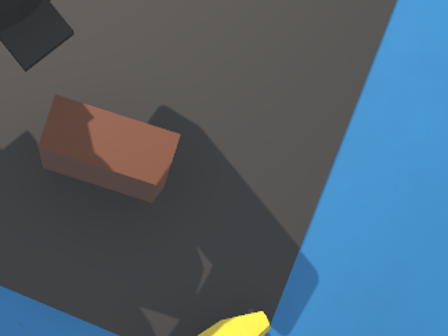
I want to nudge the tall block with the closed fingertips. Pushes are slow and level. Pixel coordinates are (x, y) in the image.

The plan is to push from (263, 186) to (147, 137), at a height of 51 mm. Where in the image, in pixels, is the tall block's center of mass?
(106, 152)

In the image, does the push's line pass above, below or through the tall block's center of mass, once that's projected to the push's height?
Above it

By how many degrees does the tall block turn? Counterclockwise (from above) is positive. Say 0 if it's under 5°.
13
